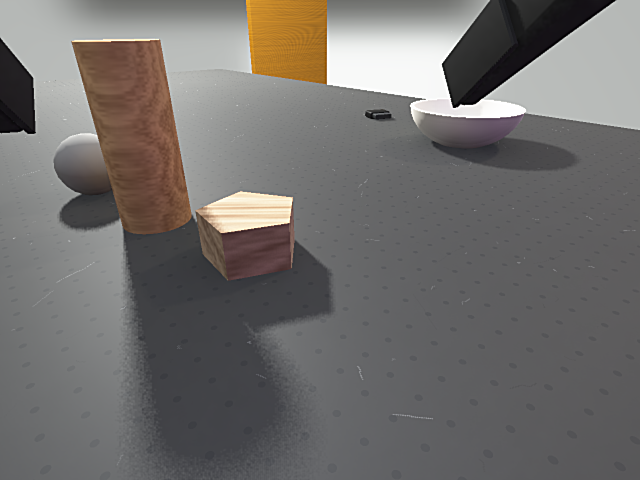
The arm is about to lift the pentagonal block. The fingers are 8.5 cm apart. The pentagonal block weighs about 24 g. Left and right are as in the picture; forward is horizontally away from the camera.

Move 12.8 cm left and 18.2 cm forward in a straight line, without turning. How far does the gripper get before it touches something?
All the way
